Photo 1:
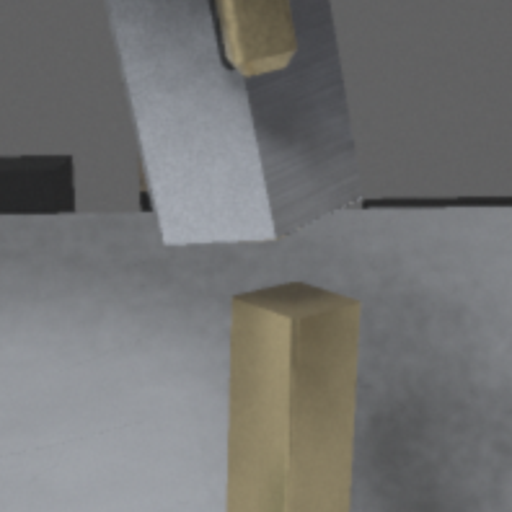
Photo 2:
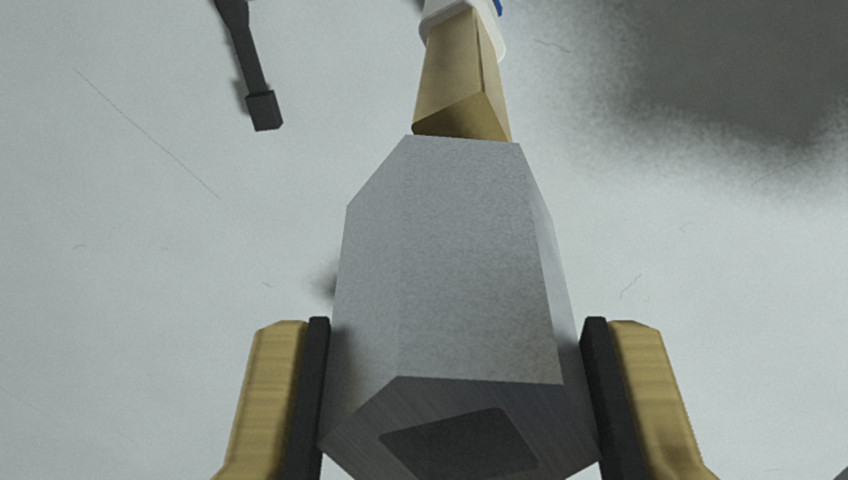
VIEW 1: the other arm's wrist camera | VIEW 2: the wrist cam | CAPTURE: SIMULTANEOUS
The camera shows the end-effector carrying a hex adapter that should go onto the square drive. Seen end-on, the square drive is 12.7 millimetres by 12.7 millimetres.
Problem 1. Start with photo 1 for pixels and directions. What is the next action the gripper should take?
Swing the hex adapter's tail end 12 degrees right and 7 degrees to the far side, pivoting on its leading end. Turn it 3 degrees counterclockwise, as seen from its tail end. Shift the hex adapter 5.8 mm right. Then slide it straight on.

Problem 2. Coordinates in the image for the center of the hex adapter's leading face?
(255, 205)

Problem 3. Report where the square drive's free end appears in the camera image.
(296, 299)

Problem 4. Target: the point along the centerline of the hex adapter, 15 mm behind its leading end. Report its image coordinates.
(232, 94)

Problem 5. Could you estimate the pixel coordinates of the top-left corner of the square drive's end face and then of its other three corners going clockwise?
(228, 296), (297, 280), (363, 302), (294, 319)

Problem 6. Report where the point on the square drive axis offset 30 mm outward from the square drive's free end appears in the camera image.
(304, 72)

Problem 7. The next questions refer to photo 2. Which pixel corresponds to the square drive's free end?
(463, 143)

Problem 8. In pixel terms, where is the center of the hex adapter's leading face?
(450, 211)

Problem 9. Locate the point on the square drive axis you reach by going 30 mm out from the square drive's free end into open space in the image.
(464, 238)

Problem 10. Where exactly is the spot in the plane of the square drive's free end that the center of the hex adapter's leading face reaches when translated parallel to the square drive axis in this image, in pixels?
(451, 175)

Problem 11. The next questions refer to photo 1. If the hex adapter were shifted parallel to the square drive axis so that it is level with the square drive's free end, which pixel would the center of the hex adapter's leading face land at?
(252, 297)
